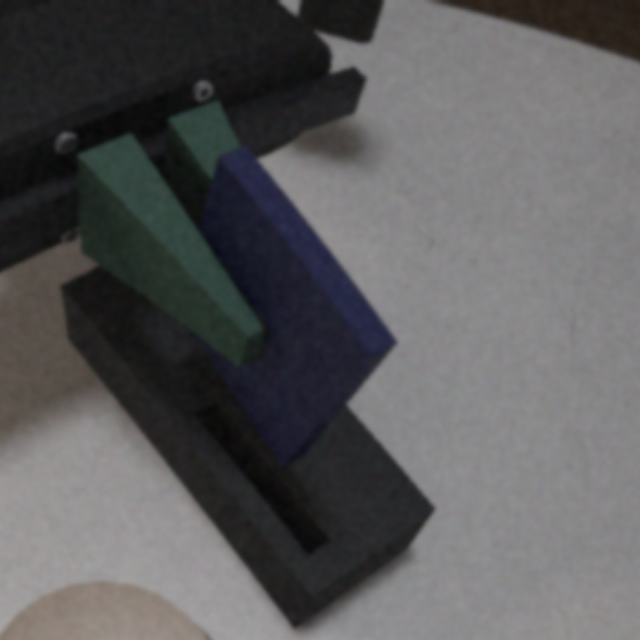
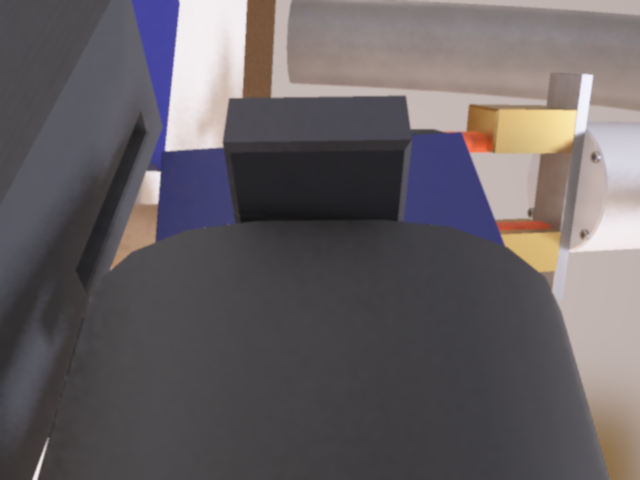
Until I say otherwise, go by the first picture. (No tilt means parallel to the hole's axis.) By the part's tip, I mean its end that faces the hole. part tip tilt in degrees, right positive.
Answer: -7
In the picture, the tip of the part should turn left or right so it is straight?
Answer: right
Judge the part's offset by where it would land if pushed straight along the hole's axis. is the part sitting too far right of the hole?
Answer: no
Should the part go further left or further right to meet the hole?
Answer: right
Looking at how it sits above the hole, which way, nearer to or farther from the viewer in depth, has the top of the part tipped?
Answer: Toward the viewer
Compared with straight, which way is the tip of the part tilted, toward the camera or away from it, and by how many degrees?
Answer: Away from the camera, 9°
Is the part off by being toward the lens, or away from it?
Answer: Away from the lens, 15.3 mm.
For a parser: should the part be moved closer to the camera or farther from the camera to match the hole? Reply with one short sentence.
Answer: It should be moved closer to the camera.
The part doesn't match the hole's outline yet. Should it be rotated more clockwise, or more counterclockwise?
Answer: It should be rotated more counterclockwise.
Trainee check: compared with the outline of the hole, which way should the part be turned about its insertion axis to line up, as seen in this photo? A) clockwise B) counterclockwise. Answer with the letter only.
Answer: B
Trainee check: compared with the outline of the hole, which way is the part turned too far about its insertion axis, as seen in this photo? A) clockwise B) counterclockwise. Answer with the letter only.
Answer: A
